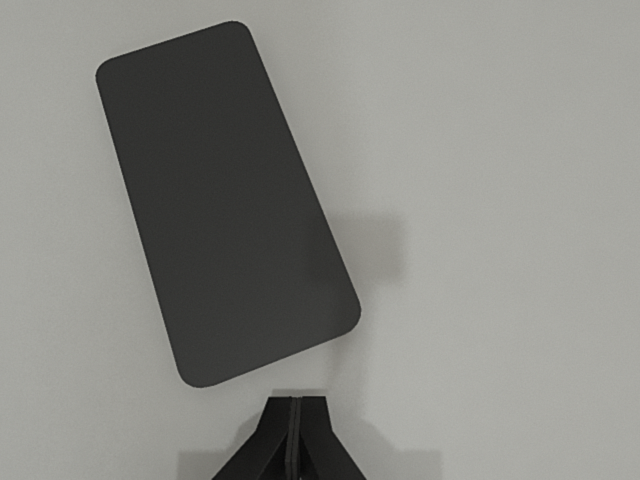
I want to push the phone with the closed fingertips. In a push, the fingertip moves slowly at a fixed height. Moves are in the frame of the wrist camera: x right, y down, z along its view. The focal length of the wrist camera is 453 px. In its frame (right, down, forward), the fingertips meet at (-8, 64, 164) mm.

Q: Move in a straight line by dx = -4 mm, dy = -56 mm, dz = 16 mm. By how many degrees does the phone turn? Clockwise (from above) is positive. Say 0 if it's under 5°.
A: -8

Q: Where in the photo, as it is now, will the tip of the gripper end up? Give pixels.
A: (289, 261)

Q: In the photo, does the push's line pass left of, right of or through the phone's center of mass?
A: Right of it
